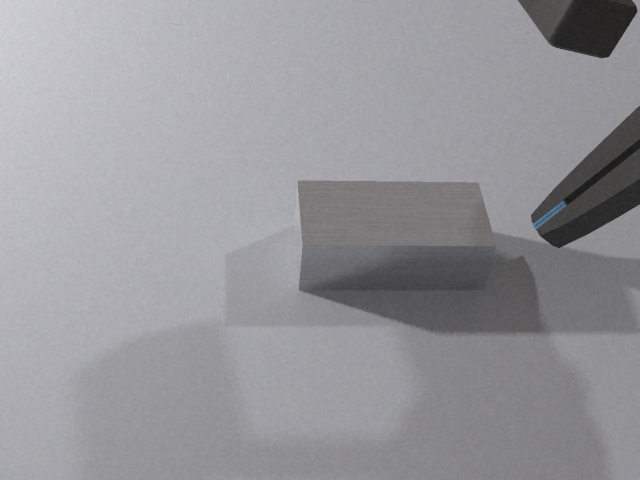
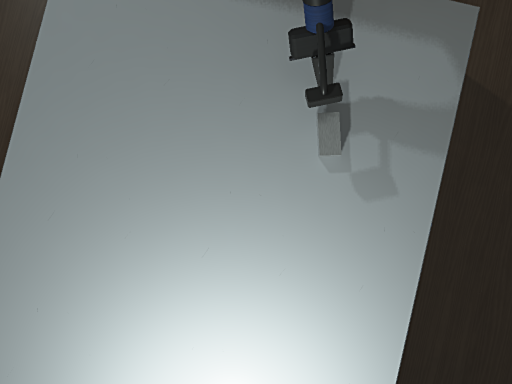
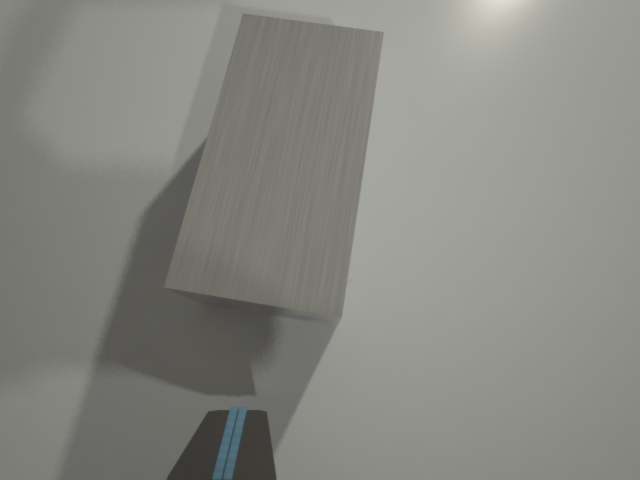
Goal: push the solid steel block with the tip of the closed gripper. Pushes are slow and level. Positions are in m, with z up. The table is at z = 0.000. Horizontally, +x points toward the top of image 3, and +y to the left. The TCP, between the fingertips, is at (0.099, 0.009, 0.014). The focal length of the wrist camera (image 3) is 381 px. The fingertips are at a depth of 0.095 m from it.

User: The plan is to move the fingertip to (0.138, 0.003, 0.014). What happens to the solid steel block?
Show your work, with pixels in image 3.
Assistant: The push goes from (241, 426) to (270, 273).
In image 3, it goes mostly up.
The center of mass is at (289, 170).
The push's line passes through the center of mass.
Pushing up, through the center of mass, slides it with almost no turn.
Answer: It slides along with almost no turn.
